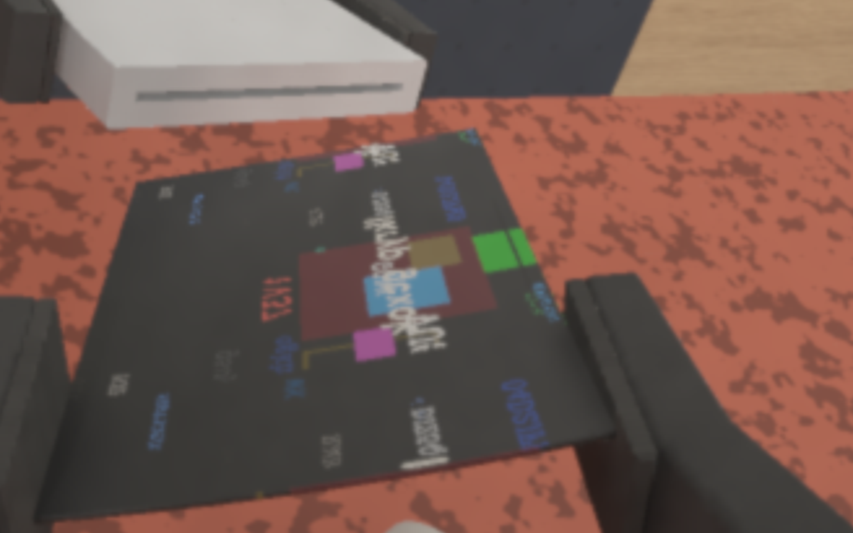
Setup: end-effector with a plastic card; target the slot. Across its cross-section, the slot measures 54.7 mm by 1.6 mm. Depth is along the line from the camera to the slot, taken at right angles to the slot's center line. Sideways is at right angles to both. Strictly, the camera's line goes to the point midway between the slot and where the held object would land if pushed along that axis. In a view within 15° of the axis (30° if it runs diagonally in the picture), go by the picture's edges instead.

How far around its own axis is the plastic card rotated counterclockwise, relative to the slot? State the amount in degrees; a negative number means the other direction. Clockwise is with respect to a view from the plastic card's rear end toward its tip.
21
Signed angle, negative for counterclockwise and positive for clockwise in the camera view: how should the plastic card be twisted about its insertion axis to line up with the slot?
21°
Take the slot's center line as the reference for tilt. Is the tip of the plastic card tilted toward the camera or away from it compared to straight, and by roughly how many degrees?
Away from the camera, 31°
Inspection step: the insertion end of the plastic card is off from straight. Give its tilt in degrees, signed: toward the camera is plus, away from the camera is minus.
-31°
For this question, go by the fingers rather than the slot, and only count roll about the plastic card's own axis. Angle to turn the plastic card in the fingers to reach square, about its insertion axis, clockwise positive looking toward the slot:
+8°
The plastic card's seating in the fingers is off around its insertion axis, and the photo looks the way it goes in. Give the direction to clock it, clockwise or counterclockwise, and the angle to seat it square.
clockwise, 8°
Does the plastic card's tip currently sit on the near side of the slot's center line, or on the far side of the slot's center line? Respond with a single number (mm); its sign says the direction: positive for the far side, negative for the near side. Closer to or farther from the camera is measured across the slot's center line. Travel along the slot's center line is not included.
-3
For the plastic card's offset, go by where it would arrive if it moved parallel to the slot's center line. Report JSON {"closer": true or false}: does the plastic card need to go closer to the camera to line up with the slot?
{"closer": false}
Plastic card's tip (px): (305, 157)
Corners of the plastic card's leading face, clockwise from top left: (144, 179), (466, 128), (467, 133), (145, 184)
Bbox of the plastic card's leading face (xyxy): [144, 128, 467, 184]
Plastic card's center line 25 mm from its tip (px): (307, 221)
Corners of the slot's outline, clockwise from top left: (140, 92), (400, 83), (398, 91), (139, 101)
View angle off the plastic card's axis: 20°
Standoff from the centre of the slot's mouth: 18 mm
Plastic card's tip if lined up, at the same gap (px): (340, 138)
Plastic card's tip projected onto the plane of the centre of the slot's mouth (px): (246, 109)
